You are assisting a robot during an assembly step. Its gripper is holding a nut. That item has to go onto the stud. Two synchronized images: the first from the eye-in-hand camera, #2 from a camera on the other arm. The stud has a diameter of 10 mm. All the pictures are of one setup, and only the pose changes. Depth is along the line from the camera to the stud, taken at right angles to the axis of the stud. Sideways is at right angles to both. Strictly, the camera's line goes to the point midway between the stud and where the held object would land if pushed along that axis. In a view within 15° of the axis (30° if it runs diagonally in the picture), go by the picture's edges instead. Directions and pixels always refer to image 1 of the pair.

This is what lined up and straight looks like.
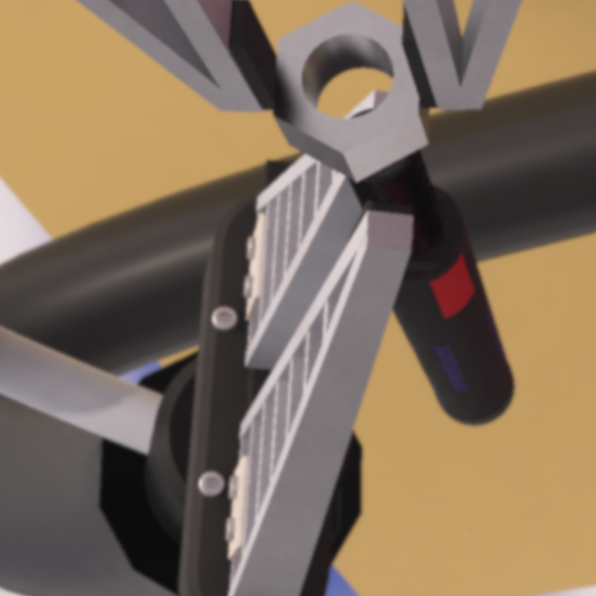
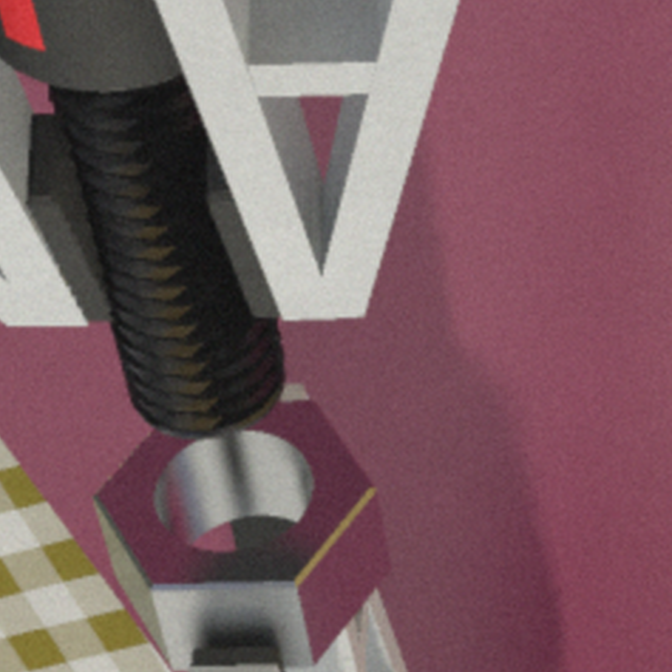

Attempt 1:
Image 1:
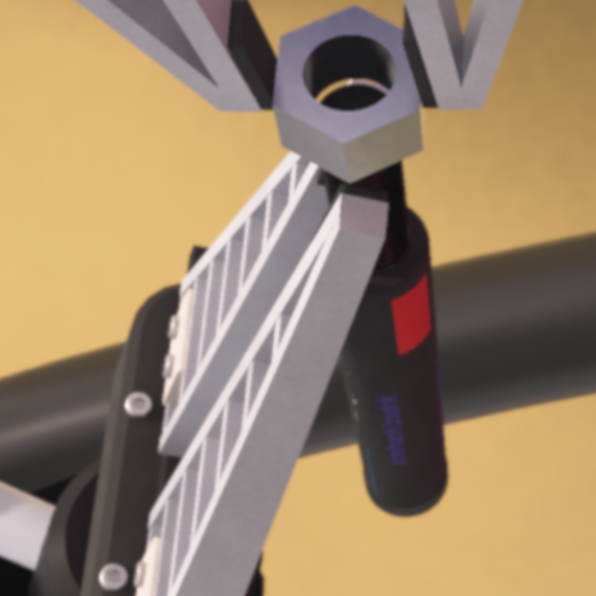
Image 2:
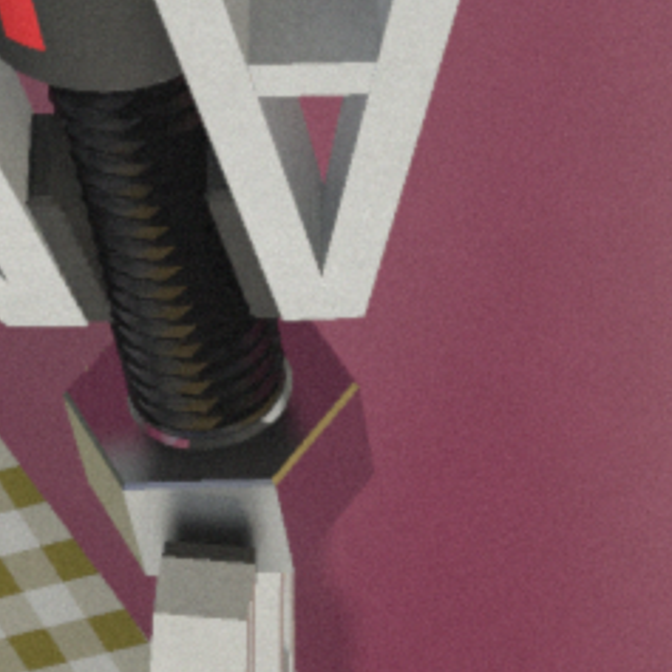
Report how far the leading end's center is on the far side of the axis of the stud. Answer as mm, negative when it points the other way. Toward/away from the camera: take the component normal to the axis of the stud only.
0.0

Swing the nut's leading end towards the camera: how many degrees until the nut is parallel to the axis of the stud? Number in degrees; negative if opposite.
0
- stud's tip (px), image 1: (355,116)
